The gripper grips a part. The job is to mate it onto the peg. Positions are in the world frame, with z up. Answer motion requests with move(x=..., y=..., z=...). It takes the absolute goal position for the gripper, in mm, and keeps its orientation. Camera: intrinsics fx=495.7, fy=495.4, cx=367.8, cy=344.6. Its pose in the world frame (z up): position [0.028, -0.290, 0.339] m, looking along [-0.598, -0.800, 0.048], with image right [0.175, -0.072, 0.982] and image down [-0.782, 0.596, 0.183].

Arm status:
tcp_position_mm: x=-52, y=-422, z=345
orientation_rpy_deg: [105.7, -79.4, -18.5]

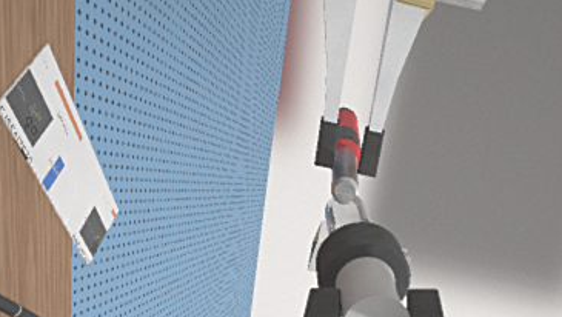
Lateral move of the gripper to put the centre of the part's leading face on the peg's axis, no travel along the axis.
move(x=-52, y=-422, z=345)
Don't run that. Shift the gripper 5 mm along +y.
move(x=-52, y=-417, z=345)
